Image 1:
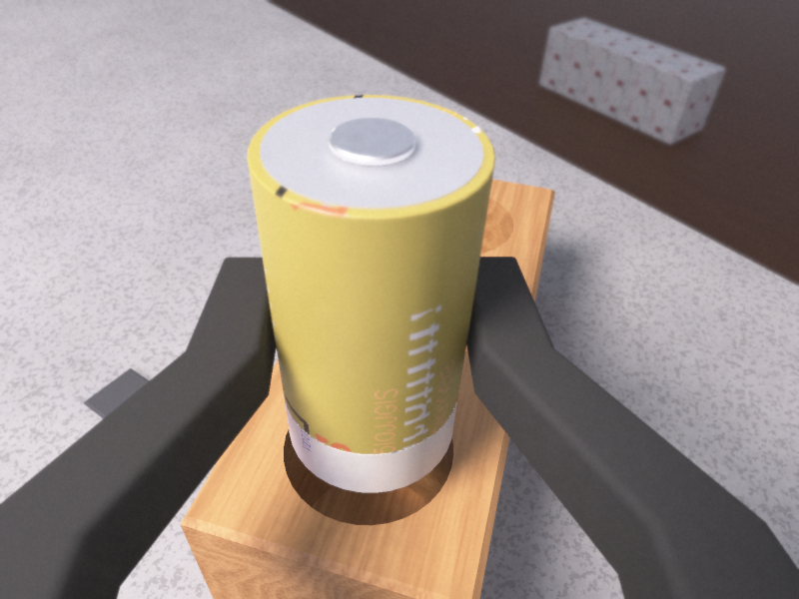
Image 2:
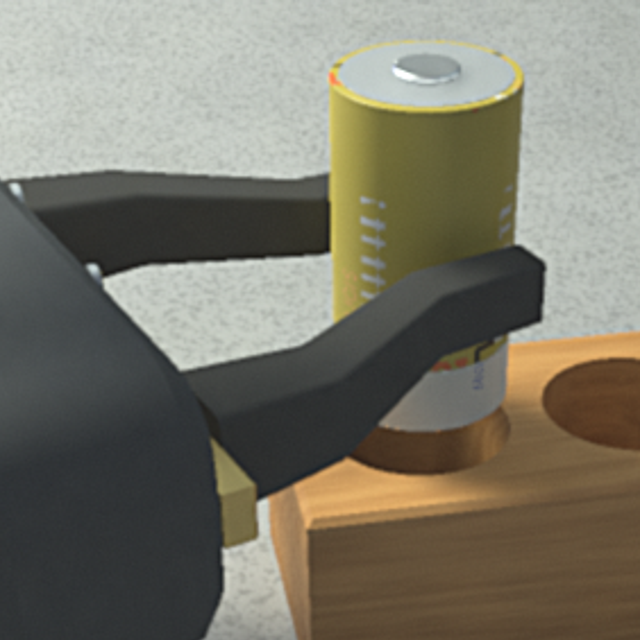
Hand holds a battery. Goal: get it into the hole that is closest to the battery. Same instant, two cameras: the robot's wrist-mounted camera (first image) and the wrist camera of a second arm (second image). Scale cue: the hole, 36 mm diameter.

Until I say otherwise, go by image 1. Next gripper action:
It's lined up and straight, so guide it straight in.

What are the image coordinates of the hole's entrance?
(369, 444)

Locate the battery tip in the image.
(371, 419)

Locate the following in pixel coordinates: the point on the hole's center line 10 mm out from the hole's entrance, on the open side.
(368, 416)

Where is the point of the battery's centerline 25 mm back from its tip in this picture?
(372, 333)

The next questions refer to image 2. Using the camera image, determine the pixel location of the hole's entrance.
(418, 425)

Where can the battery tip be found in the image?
(420, 386)

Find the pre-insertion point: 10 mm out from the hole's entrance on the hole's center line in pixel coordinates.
(419, 380)

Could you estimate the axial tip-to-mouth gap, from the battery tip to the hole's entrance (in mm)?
9.0

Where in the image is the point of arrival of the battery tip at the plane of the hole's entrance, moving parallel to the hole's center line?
(419, 426)

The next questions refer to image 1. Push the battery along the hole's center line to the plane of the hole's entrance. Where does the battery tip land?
(371, 445)
